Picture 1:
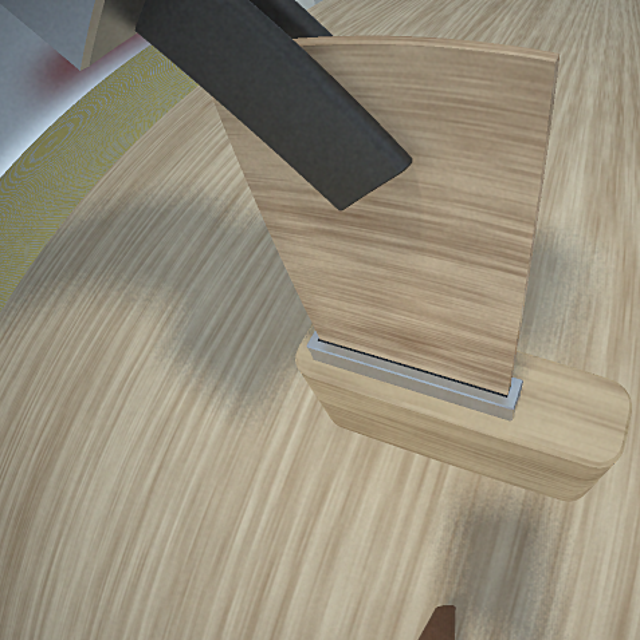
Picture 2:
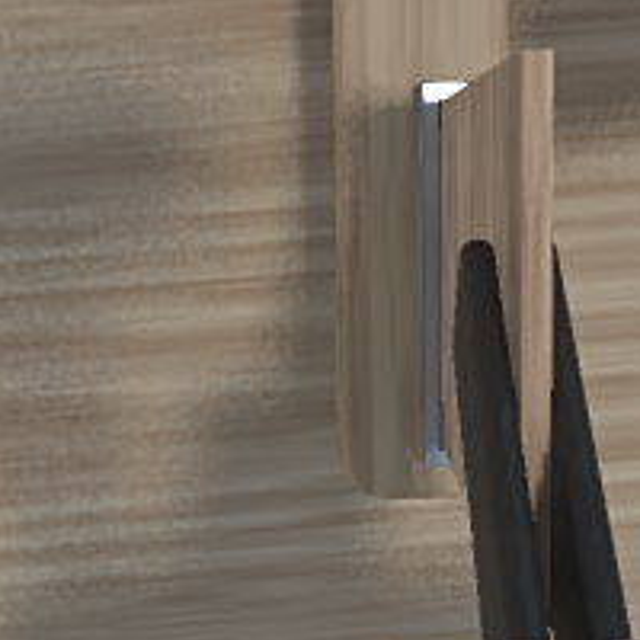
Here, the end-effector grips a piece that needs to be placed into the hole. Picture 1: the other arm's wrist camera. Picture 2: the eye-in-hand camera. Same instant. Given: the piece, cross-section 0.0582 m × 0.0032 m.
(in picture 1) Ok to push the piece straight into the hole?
Yes. It's lined up and straight, so push it straight in.
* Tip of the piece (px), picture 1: (410,360)
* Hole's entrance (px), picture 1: (409,361)
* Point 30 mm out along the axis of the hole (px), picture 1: (394,295)
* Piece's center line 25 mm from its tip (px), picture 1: (398,307)
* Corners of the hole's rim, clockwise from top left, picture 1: (323,330), (511,385), (507,397), (317,340)
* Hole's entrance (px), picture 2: (451,277)
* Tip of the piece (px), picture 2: (451,275)
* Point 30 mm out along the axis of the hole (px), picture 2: (471,293)
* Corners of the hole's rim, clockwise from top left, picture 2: (439,98), (463,98), (464,450), (440,450)
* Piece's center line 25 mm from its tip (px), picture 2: (467,288)
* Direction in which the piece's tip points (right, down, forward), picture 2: [-0.02, -0.11, 0.99]
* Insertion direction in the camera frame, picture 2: [-0.02, -0.11, 0.99]
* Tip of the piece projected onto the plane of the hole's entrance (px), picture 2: (451,275)
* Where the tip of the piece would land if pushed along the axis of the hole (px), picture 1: (410,361)
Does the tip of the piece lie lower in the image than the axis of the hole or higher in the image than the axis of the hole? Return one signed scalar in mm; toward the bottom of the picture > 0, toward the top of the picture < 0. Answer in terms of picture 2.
-0.3
